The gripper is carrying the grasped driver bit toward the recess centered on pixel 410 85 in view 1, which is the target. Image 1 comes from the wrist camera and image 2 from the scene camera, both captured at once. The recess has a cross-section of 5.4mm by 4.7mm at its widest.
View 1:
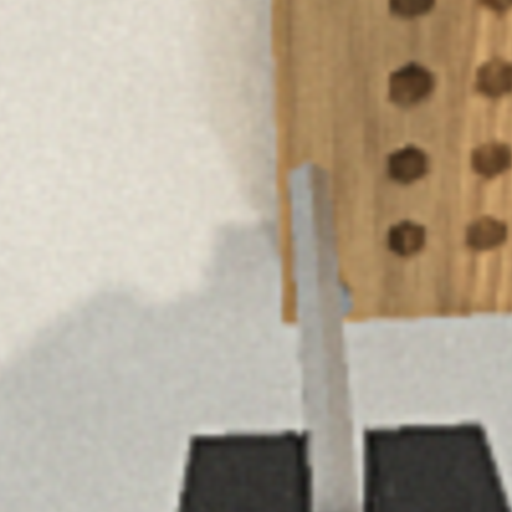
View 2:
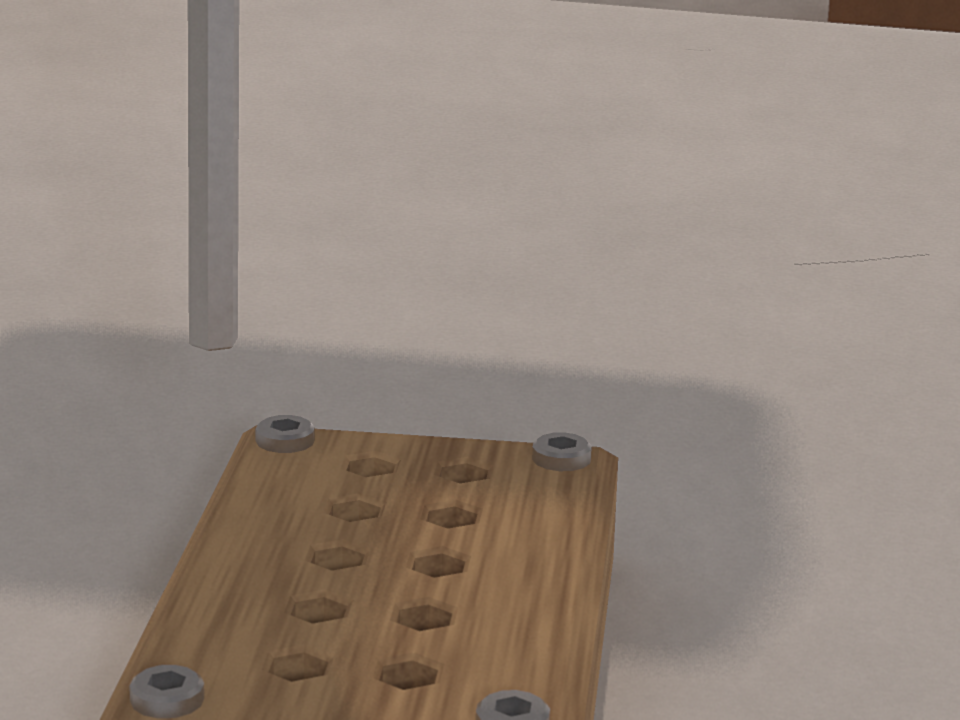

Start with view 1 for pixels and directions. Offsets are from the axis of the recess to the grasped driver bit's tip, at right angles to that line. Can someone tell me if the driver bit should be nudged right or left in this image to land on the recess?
It should be nudged right.

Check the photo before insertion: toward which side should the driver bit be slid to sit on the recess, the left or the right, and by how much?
The right, 11.4 mm

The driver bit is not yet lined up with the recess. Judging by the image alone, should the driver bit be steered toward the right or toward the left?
Toward the right

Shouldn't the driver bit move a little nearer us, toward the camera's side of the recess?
No

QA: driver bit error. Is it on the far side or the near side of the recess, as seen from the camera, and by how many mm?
Near side, 2.6 mm
